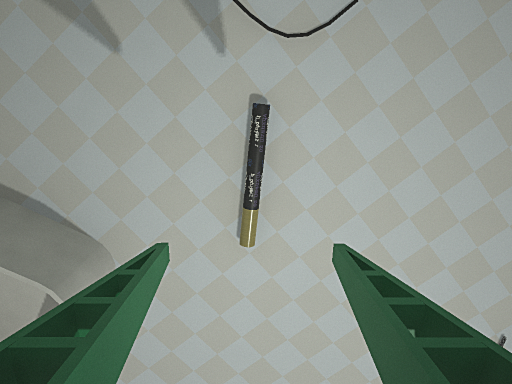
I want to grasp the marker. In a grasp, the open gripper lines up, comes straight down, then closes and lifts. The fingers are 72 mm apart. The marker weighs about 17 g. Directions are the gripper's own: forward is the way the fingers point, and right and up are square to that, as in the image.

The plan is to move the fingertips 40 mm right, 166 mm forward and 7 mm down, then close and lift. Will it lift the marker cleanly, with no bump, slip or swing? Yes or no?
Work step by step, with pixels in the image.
Open fingertips: (256, 177) and (331, 178)
Their height above the table: 12 mm
Way in: a finger hits the marker at (254, 174).
Answer: No

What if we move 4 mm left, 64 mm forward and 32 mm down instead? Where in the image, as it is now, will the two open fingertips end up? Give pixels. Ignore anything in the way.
(190, 250) and (298, 250)

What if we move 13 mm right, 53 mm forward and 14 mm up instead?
(213, 189) and (334, 190)

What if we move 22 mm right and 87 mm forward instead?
(232, 194) and (333, 195)

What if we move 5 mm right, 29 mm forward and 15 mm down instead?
(194, 252) and (327, 252)
